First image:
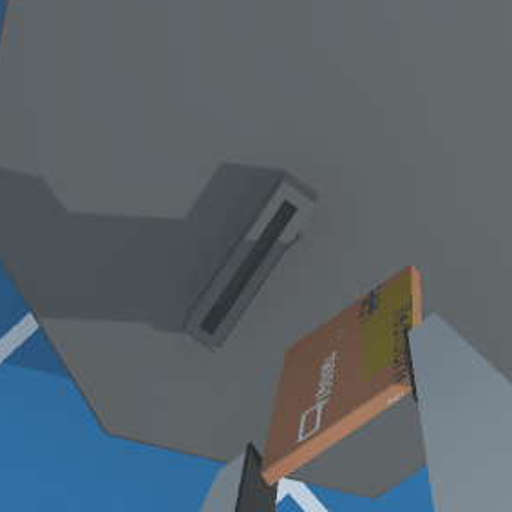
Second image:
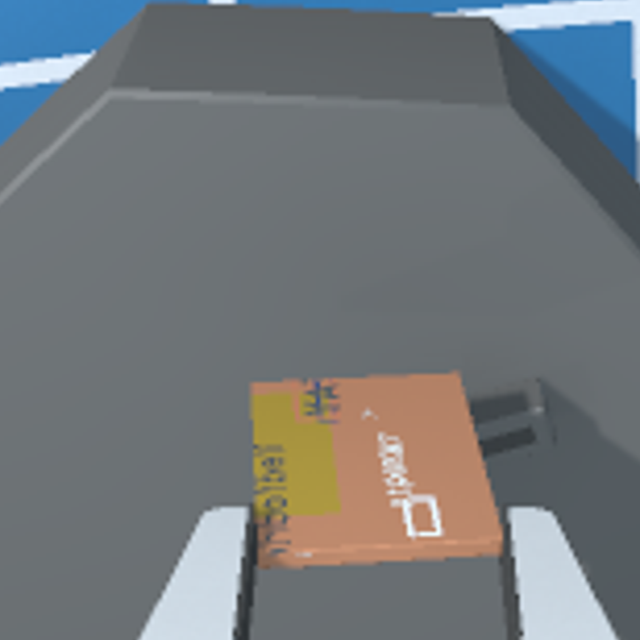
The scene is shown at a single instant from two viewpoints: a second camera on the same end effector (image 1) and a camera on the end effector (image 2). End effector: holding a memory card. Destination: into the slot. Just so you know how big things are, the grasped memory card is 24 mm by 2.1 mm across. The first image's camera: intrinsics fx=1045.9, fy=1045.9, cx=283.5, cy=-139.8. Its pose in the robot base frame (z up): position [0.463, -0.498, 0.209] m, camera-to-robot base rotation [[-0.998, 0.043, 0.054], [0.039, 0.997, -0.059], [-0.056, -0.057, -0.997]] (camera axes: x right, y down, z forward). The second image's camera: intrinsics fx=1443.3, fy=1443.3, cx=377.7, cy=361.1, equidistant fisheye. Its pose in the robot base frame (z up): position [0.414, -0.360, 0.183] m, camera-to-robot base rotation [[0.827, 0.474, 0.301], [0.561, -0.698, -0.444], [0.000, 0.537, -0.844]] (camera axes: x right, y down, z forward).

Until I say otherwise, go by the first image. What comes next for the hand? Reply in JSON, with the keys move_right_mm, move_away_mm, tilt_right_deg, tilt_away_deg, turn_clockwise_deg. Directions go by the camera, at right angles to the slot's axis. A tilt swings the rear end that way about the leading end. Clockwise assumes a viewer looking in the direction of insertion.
{"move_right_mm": -17.0, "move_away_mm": -3.1, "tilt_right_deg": 2, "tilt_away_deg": -5, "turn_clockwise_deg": -19}
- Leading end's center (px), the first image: (352, 311)
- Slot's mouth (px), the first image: (248, 267)
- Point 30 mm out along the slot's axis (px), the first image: (227, 343)
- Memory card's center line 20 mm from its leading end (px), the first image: (345, 379)
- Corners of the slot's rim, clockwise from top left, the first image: (284, 198), (298, 208), (212, 336), (198, 326)
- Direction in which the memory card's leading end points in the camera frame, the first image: [0.11, -0.03, 0.99]
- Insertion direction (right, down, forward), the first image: [0.06, 0.06, 1.00]
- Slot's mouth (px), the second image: (439, 461)
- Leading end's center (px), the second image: (355, 384)
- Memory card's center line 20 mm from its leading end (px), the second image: (370, 484)
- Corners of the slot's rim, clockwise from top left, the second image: (342, 479), (531, 425), (537, 442), (349, 495)
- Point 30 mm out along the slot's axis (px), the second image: (449, 627)
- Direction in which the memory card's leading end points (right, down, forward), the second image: [-0.09, -0.50, 0.86]
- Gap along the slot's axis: 3.9 mm
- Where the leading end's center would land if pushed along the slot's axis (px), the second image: (355, 366)
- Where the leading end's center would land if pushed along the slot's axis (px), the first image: (352, 302)
